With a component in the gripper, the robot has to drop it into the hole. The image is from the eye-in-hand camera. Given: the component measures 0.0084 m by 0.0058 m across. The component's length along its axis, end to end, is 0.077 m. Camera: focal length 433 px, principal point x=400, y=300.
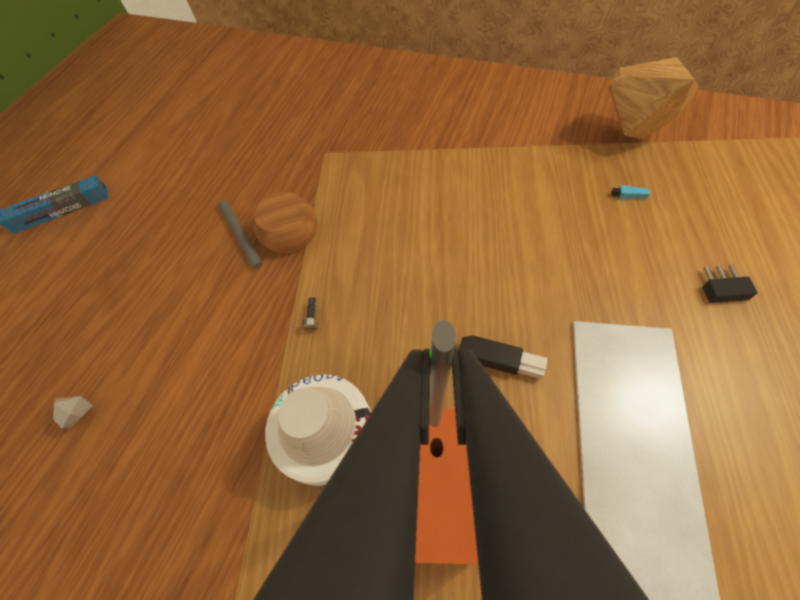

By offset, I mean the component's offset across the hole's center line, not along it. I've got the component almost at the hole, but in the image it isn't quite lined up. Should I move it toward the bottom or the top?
bottom
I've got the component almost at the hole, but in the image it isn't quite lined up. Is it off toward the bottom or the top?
top
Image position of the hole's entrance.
x=436, y=447
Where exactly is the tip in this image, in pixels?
x=434, y=416
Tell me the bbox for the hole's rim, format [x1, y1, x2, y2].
[429, 437, 443, 457]
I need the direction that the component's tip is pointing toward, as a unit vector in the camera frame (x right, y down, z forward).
[0.04, 0.49, 0.87]
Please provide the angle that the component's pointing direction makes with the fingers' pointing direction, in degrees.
49
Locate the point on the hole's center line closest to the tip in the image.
x=435, y=433
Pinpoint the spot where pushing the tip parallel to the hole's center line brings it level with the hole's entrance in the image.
x=436, y=432
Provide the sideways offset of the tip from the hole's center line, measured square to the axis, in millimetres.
6.5
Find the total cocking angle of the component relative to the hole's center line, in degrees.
3
